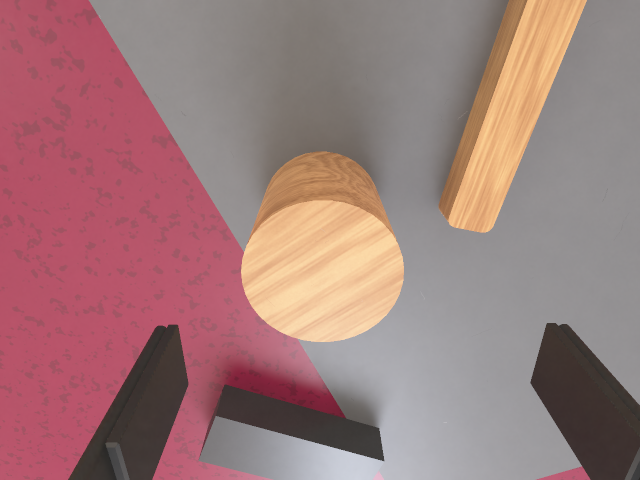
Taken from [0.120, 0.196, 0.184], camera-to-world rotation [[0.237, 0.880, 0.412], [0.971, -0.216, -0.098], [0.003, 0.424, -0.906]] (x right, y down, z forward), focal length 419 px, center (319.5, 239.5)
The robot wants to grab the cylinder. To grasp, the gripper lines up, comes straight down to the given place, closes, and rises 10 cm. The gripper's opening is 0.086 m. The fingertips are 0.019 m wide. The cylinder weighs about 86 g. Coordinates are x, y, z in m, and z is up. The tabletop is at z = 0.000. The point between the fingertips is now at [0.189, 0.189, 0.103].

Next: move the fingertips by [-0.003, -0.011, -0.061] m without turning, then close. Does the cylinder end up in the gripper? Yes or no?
Yes

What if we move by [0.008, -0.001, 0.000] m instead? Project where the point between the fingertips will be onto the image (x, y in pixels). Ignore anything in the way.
[364, 380]

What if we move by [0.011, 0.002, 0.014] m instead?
[384, 431]

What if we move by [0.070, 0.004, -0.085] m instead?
[380, 345]

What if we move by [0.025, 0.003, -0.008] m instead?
[384, 400]
